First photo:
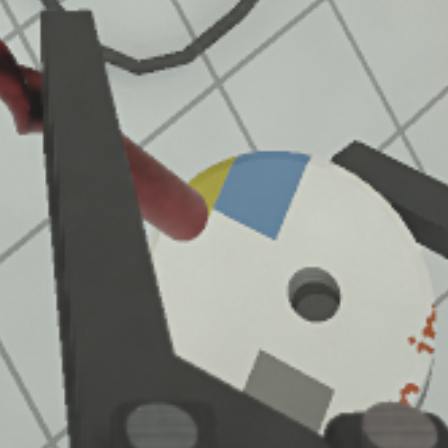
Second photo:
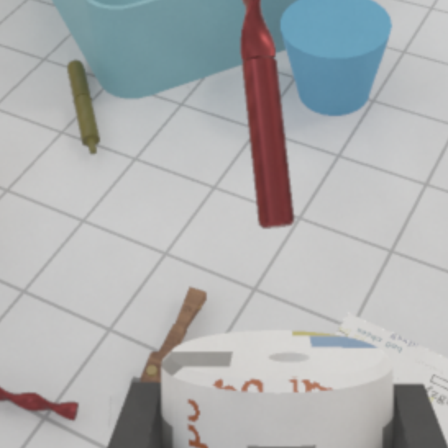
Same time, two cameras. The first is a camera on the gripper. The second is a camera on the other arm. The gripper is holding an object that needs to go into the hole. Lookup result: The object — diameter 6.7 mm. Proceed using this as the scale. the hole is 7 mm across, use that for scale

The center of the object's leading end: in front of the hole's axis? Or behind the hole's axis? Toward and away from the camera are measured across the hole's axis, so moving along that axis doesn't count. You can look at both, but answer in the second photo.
Behind
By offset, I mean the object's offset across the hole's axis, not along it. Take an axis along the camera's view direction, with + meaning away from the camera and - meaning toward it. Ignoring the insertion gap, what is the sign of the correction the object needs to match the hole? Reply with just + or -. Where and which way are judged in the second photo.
-
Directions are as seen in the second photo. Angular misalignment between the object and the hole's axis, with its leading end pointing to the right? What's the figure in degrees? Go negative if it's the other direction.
6
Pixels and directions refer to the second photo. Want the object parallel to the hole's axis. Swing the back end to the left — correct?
No
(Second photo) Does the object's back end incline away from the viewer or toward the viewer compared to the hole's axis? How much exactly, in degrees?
Away, 10°
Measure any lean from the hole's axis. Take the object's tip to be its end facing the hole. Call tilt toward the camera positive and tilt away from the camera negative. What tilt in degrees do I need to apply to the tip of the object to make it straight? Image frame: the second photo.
-10°
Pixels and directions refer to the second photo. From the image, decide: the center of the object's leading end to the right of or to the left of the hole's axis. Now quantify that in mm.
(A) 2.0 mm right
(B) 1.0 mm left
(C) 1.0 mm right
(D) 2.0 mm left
D
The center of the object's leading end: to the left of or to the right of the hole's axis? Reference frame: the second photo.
Left
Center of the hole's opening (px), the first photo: (314, 294)
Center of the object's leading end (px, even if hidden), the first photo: (184, 215)
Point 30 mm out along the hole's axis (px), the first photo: (302, 241)
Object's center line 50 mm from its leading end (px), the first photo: (34, 105)
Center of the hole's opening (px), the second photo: (289, 357)
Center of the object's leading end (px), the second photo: (277, 226)
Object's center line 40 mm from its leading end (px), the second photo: (254, 18)
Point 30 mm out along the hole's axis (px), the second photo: (288, 176)
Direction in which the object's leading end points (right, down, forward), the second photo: [0.10, 0.98, -0.19]
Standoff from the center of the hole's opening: 20.1 mm
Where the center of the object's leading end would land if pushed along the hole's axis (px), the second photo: (277, 337)
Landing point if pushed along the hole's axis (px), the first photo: (200, 251)
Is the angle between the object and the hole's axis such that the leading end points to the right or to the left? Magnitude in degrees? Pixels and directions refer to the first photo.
Right, 12°
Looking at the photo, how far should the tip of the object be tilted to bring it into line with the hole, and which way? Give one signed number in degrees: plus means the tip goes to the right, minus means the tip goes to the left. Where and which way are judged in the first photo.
-12°
